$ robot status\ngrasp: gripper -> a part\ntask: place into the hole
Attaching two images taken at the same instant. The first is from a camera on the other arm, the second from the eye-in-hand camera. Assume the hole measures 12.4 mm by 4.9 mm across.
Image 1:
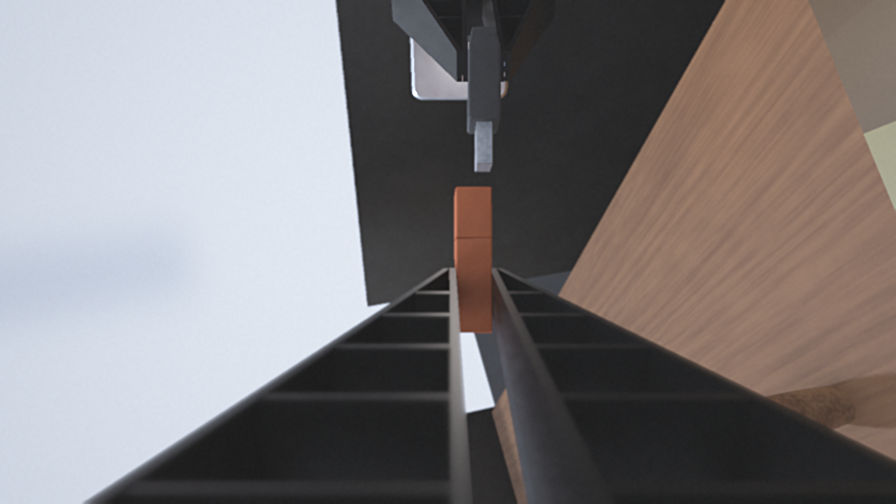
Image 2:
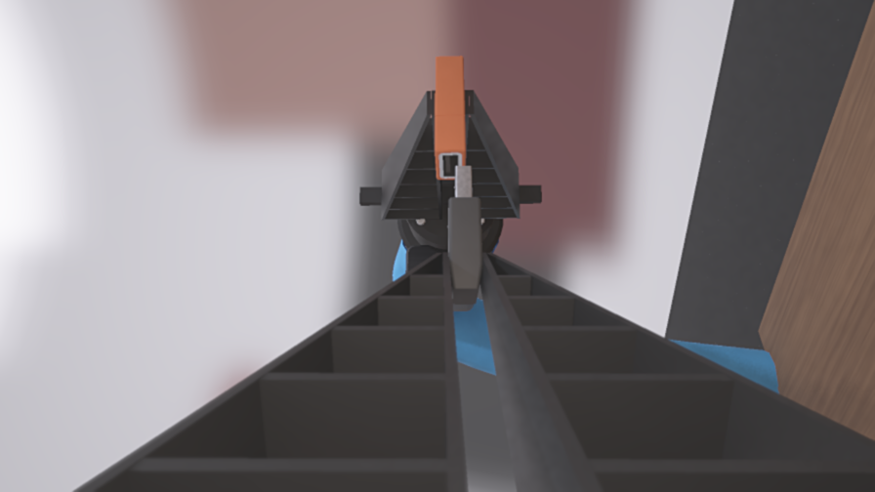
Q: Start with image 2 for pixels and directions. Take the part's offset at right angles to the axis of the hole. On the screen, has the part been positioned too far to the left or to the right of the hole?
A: It has been positioned too far to the right.
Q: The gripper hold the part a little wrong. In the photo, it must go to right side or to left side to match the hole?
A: Left side
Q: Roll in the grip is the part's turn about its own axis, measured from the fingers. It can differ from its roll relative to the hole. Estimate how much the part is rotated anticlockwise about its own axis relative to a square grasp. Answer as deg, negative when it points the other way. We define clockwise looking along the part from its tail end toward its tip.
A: 0
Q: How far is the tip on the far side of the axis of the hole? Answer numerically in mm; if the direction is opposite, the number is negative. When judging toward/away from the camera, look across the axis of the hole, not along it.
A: -5.9
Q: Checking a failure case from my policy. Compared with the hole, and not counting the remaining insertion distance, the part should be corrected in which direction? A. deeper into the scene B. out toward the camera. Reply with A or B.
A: A
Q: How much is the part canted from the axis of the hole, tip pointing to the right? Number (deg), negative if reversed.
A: 0
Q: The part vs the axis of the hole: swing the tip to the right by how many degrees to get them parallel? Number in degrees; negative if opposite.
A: 0
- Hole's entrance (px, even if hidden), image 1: [472, 191]
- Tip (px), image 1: [483, 168]
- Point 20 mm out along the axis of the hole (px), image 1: [471, 119]
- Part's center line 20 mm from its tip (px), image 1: [483, 98]
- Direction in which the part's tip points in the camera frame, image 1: [0.00, 1.00, -0.03]
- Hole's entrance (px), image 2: [450, 166]
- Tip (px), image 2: [462, 176]
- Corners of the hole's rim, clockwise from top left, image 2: [442, 155], [458, 154], [458, 176], [443, 176]
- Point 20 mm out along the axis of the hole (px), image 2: [451, 222]
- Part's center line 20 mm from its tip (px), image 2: [463, 236]
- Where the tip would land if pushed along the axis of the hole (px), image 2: [462, 155]
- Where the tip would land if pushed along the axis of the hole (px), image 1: [483, 194]
